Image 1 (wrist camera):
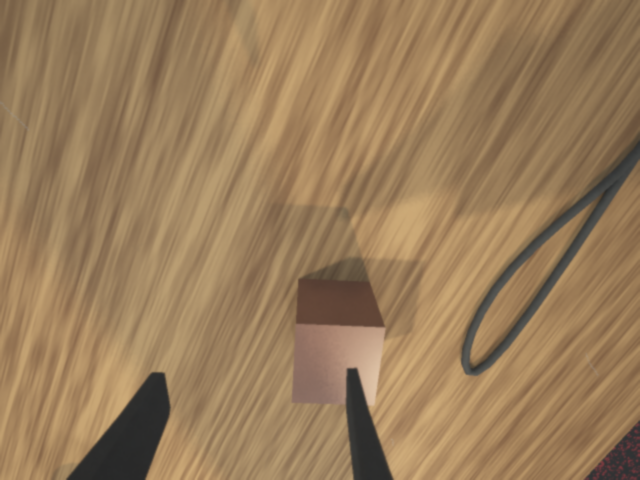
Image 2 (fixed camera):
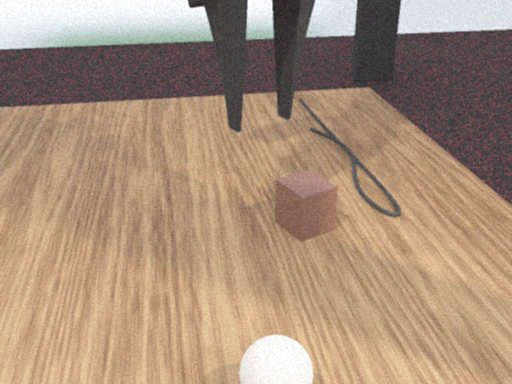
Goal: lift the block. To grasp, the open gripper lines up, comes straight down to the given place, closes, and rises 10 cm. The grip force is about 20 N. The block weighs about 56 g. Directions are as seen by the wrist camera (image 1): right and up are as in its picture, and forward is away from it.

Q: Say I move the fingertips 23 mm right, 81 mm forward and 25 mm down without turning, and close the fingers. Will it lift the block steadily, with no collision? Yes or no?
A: Yes

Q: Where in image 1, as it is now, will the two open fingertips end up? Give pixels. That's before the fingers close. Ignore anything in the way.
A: [281, 375] and [381, 373]
